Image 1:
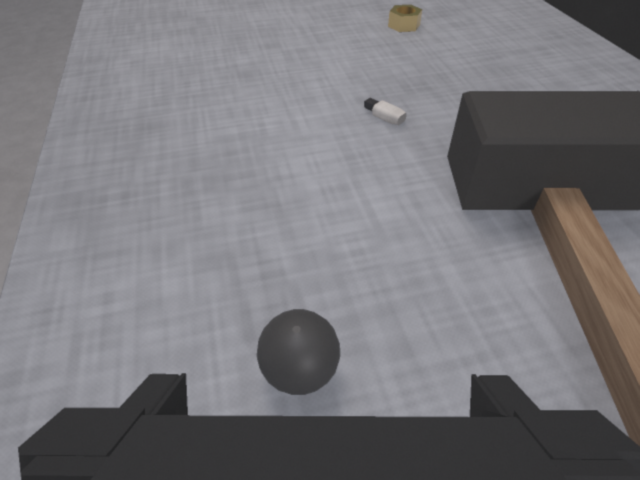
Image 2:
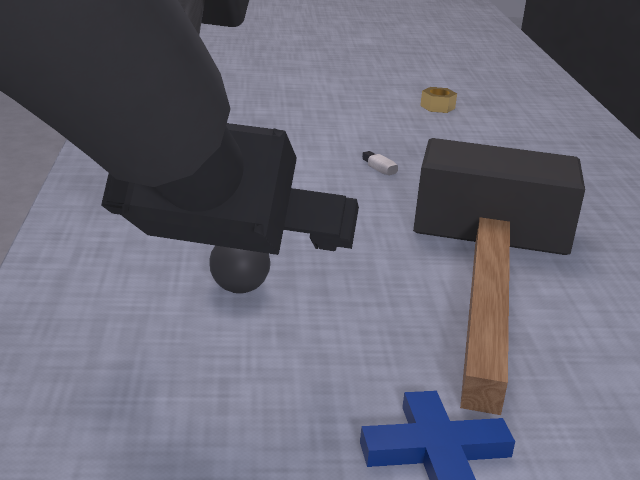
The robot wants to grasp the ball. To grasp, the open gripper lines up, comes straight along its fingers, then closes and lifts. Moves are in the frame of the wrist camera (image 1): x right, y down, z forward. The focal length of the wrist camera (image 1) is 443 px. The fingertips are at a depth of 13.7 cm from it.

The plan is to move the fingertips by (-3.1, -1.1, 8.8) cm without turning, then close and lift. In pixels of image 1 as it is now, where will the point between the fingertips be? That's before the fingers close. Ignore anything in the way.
(264, 316)

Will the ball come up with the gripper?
Yes.

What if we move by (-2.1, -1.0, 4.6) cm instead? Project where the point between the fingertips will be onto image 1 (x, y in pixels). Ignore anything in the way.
(274, 336)

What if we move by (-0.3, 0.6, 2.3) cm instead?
(319, 395)

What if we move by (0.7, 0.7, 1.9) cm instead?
(346, 402)

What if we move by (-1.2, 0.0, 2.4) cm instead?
(292, 377)
